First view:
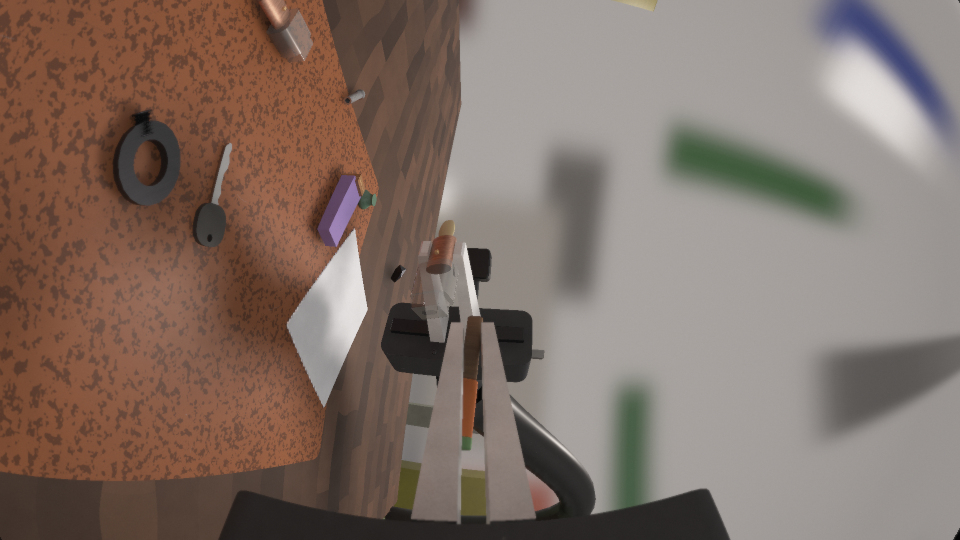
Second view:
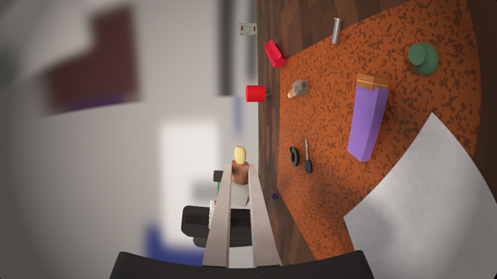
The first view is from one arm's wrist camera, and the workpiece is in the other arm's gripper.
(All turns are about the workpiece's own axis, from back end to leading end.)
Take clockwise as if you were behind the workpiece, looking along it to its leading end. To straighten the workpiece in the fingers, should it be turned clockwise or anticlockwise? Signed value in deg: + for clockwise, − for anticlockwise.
-20
